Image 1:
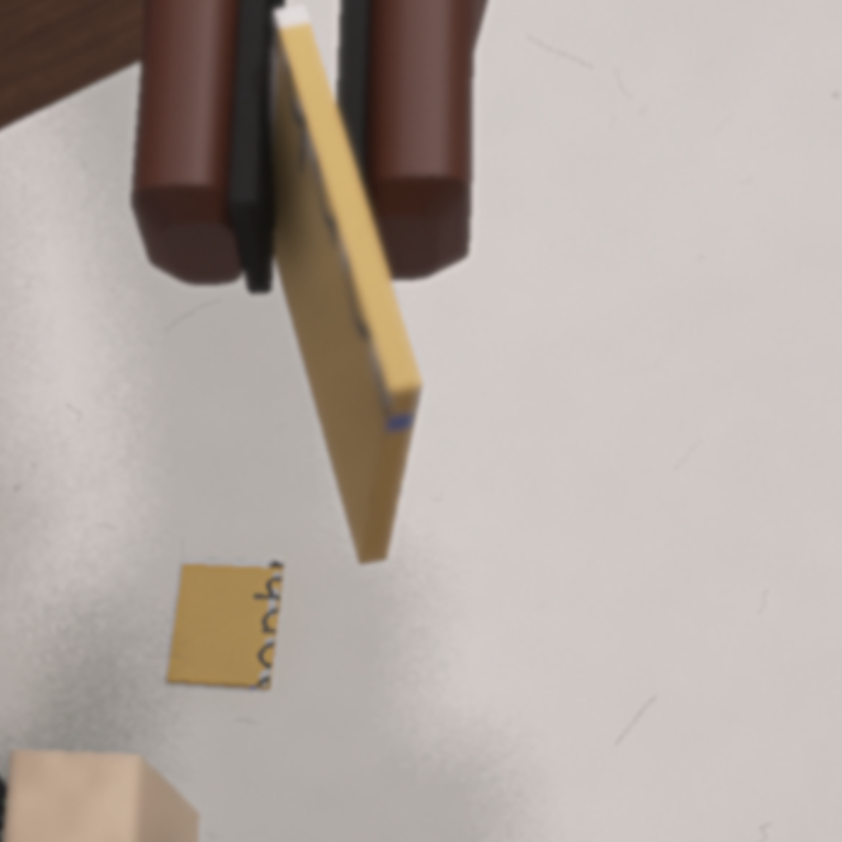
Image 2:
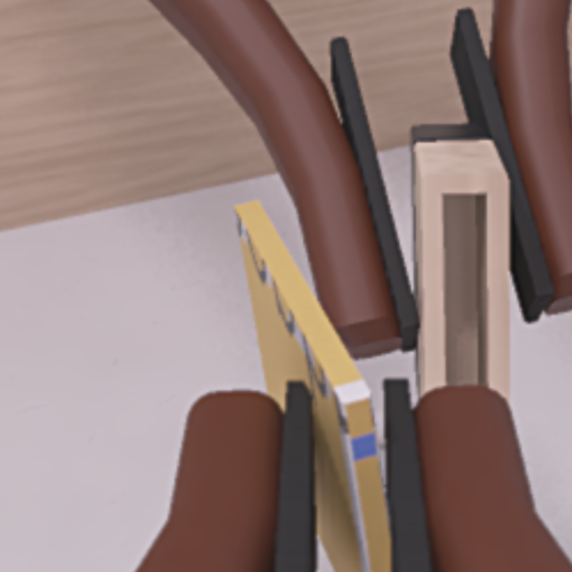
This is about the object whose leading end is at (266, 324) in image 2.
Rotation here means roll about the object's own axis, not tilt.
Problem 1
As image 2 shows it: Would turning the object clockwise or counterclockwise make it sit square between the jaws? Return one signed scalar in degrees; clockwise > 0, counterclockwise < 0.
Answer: +6
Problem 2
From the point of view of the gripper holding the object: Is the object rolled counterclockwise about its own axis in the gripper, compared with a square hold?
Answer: Yes
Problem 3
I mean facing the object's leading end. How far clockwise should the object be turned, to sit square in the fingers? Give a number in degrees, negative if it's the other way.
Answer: -6
